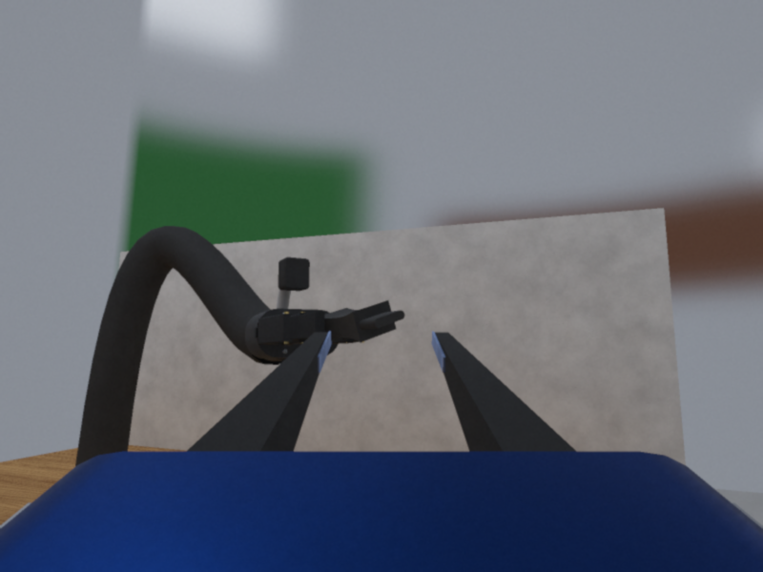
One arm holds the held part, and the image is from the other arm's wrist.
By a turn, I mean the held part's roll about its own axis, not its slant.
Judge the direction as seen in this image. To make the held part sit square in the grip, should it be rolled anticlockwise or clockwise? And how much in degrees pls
17° clockwise

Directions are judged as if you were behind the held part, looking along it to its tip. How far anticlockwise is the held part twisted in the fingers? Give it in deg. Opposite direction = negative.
-17

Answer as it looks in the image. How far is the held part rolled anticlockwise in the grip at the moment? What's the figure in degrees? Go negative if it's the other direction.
17
